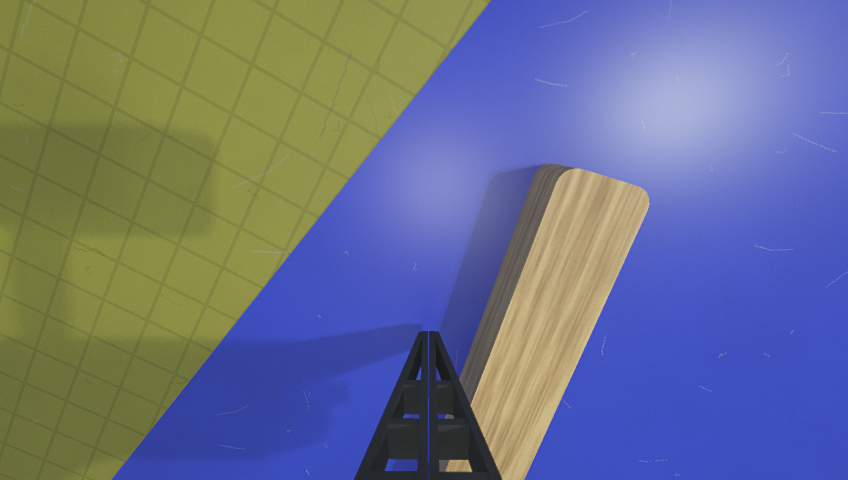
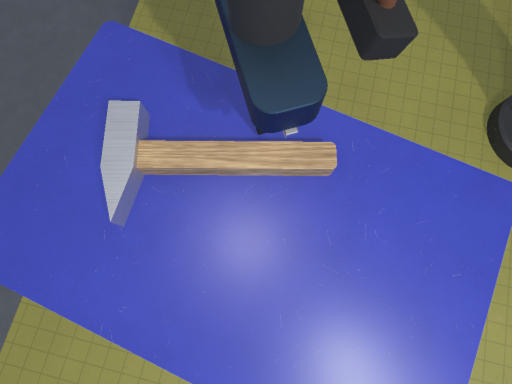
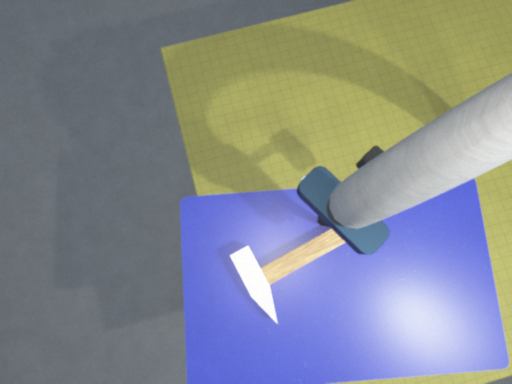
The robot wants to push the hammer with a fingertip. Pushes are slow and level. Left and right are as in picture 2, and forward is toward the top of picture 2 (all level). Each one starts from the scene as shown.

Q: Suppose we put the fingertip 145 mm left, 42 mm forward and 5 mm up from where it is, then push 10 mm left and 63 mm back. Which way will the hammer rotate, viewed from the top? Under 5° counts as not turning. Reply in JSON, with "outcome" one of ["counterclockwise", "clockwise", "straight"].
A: {"outcome": "counterclockwise"}

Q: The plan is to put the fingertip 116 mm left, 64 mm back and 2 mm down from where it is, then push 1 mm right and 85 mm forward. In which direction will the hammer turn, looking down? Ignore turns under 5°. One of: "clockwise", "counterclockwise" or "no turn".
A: counterclockwise

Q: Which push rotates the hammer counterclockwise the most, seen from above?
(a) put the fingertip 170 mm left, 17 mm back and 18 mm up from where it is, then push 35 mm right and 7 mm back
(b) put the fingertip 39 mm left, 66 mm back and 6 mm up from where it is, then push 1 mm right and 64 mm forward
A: (b)

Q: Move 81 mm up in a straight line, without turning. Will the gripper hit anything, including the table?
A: No

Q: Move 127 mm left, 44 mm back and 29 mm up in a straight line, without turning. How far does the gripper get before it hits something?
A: About 36 mm

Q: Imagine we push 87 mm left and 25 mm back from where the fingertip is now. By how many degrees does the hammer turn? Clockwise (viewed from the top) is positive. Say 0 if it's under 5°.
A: 15

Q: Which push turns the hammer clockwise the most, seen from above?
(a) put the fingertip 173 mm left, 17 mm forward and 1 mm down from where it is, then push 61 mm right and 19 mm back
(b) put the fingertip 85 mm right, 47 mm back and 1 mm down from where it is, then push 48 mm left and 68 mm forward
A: (a)

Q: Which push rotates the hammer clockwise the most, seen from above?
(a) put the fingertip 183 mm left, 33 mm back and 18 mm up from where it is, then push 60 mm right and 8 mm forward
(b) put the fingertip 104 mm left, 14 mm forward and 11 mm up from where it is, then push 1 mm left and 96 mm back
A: (b)

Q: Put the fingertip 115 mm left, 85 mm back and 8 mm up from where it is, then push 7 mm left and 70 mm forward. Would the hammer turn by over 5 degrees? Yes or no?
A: Yes

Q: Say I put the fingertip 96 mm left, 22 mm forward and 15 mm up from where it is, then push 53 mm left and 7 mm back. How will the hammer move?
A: It slides, and turns counterclockwise by about 25° (seen from above).
